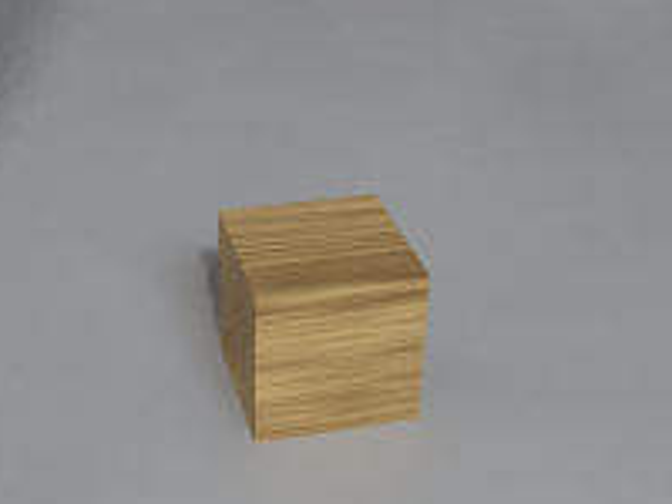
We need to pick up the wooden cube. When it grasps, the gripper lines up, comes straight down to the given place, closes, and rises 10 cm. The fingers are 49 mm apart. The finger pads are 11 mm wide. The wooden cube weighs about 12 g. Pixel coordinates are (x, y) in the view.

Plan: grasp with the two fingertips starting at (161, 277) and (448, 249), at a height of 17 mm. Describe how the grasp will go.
It's held firmly, and lifts cleanly.
